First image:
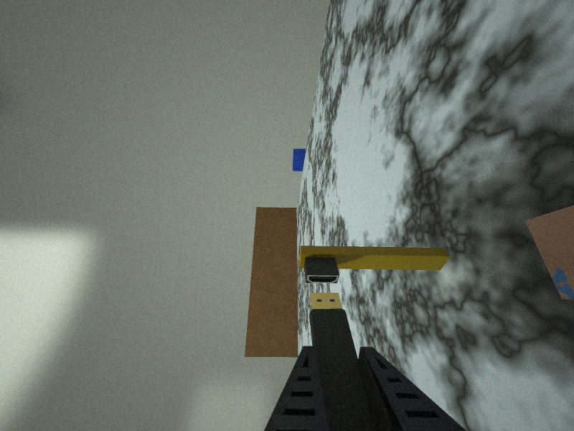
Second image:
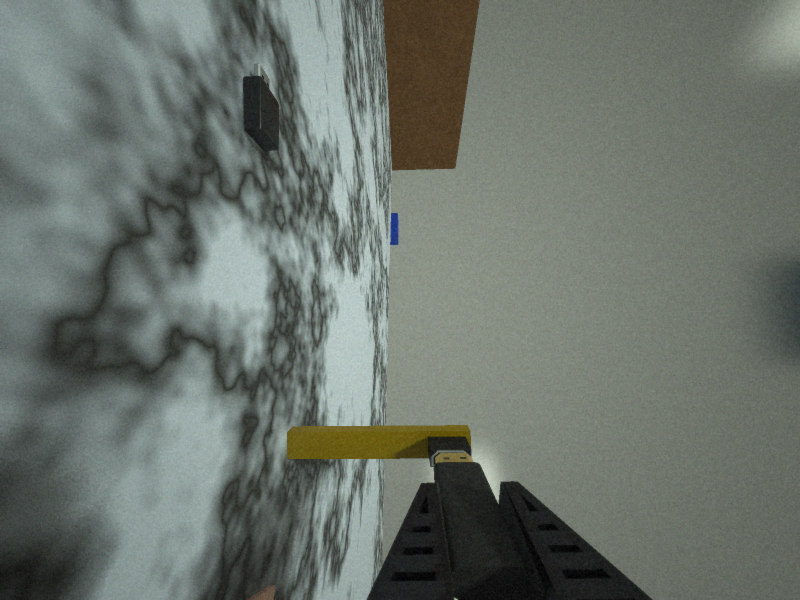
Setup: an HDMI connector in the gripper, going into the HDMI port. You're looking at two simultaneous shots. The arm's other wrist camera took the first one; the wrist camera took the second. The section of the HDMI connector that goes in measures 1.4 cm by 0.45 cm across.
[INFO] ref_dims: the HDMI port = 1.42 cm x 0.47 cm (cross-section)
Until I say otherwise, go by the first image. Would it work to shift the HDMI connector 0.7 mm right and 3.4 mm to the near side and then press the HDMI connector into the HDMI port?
Yes. It's already straight, so go ahead.
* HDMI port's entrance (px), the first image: (322, 279)
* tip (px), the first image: (323, 295)
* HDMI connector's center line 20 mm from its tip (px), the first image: (331, 337)
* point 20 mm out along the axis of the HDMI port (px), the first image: (329, 317)
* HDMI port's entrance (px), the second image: (451, 458)
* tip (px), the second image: (453, 458)
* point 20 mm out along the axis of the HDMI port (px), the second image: (460, 489)
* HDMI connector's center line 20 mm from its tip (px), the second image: (463, 491)
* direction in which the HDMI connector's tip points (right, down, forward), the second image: [0.04, 0.05, 1.00]
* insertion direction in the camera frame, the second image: [0.02, 0.05, 1.00]
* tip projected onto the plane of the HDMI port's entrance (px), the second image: (450, 449)
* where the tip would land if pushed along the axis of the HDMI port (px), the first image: (321, 283)
